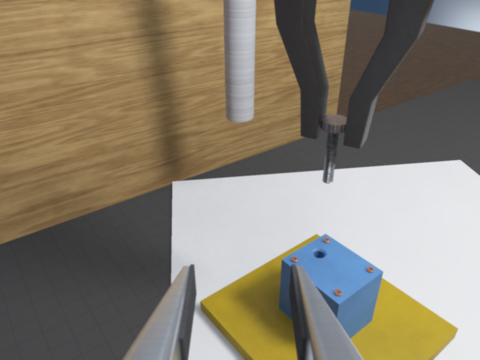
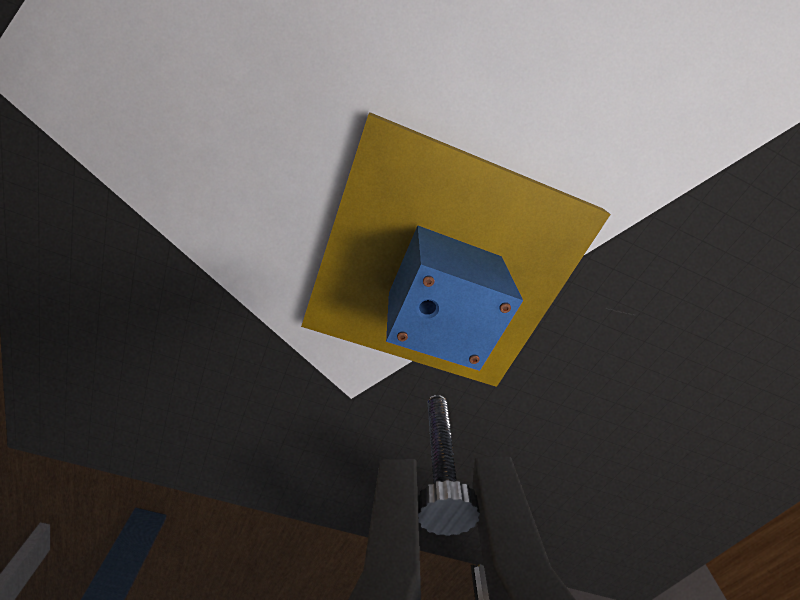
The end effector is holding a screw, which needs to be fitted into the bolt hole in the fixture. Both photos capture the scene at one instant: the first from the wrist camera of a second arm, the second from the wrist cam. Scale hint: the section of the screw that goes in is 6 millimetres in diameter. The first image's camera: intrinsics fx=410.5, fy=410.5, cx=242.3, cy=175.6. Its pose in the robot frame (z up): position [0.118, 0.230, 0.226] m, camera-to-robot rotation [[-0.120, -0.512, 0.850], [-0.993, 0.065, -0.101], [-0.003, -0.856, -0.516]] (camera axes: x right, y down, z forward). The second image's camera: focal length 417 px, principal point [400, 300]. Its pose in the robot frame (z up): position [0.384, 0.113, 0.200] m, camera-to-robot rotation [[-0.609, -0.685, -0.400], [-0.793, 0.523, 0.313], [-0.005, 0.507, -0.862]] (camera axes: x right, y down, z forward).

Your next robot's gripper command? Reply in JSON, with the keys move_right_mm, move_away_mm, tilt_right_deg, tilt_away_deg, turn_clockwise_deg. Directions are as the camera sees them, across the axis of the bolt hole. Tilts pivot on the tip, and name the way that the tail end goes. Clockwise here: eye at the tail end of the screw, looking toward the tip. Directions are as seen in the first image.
{"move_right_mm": 0.0, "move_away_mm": 0.5, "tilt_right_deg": 0, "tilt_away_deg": 0, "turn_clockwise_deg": 0}
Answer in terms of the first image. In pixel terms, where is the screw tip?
[327, 181]
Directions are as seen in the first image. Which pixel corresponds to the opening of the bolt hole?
[318, 253]
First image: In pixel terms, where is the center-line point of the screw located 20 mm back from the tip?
[331, 149]
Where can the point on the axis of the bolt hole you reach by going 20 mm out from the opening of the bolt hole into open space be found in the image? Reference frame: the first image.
[321, 227]
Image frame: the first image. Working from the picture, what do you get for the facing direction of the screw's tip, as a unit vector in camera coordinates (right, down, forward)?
[0.00, 0.86, 0.52]
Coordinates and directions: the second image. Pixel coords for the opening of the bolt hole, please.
[427, 308]
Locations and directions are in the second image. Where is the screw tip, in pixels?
[437, 401]
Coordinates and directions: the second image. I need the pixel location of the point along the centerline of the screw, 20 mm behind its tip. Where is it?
[442, 456]
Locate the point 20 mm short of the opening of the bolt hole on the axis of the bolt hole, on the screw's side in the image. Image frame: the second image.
[430, 337]
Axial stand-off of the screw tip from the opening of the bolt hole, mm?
53.2 mm
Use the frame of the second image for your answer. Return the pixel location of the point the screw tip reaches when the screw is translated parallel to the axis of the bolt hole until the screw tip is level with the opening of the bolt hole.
[428, 309]
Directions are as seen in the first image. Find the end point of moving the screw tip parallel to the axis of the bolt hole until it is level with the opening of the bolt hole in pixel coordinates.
[318, 253]
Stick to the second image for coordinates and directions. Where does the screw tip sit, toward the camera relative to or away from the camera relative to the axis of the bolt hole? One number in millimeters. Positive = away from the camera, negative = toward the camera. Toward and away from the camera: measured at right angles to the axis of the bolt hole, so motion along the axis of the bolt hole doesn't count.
0.5
